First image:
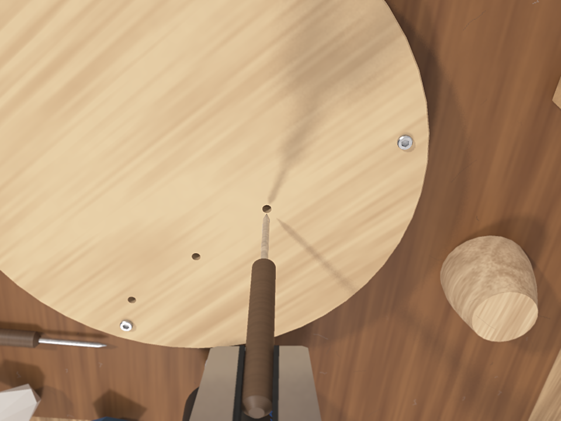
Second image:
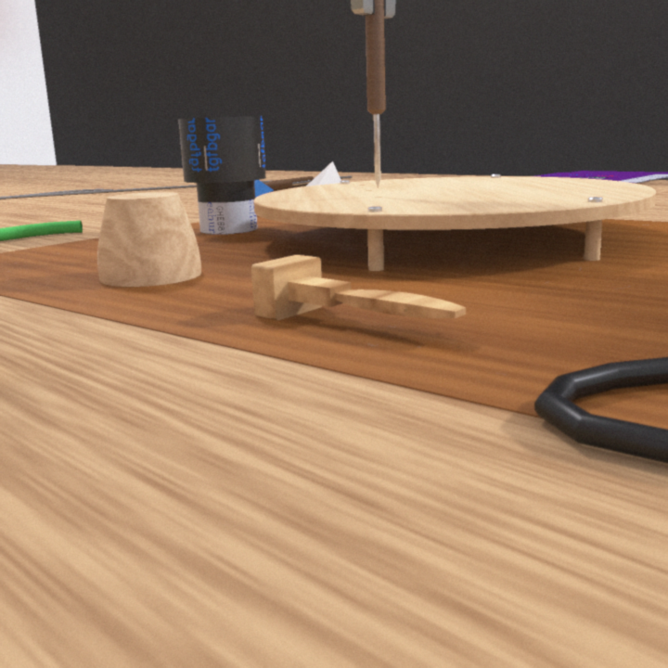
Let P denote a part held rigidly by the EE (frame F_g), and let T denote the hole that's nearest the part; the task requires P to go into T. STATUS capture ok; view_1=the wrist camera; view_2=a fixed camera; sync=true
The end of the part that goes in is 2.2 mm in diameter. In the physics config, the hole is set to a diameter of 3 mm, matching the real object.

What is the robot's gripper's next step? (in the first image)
It's lined up and straight, so slide it straight in.
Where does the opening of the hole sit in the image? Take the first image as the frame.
(266, 209)
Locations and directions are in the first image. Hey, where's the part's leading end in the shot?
(266, 214)
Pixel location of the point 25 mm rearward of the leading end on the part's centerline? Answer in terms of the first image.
(264, 260)
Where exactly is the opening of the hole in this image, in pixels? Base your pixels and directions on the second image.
(378, 196)
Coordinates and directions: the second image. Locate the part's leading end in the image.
(377, 188)
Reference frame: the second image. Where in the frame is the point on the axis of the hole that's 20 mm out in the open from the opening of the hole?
(377, 143)
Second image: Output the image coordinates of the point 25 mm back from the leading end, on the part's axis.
(376, 120)
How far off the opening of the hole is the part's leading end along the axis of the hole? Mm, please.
3 mm
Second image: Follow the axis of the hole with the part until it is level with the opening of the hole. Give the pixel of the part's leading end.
(378, 196)
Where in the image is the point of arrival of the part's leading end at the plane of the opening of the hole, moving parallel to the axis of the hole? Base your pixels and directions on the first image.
(266, 209)
